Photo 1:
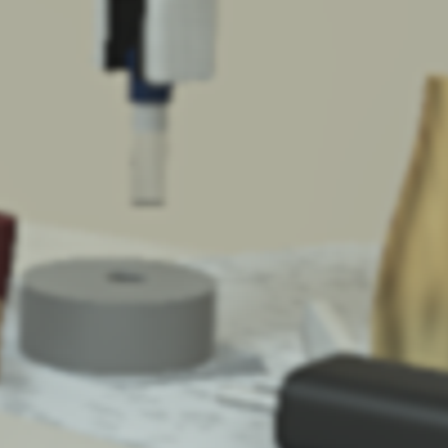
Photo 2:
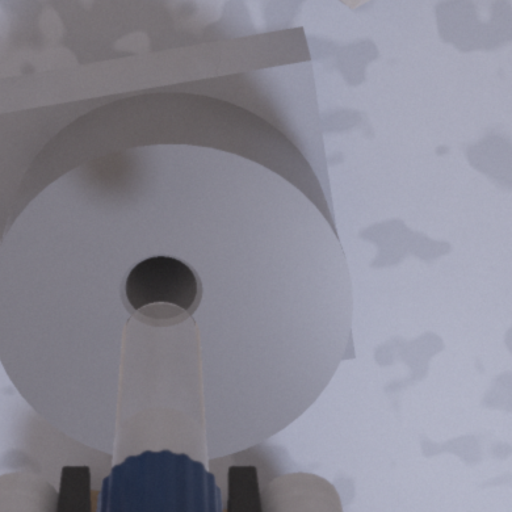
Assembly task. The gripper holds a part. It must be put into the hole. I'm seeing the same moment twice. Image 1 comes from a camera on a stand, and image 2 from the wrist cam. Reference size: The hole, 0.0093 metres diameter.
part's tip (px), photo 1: (147, 203)
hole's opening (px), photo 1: (126, 276)
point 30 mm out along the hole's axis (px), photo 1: (129, 154)
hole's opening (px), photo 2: (161, 290)
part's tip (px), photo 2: (161, 332)
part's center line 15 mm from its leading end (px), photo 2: (160, 424)
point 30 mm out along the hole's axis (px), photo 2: (161, 455)
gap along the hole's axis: 17 mm
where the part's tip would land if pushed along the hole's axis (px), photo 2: (161, 252)
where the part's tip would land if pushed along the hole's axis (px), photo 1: (145, 274)
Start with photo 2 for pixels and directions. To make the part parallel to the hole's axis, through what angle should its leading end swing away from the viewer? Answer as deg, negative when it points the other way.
0
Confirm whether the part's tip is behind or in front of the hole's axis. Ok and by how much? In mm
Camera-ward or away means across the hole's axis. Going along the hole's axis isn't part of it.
6 mm in front
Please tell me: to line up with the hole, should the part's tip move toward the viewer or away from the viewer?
away
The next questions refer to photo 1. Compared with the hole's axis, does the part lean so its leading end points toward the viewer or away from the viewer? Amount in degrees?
0°
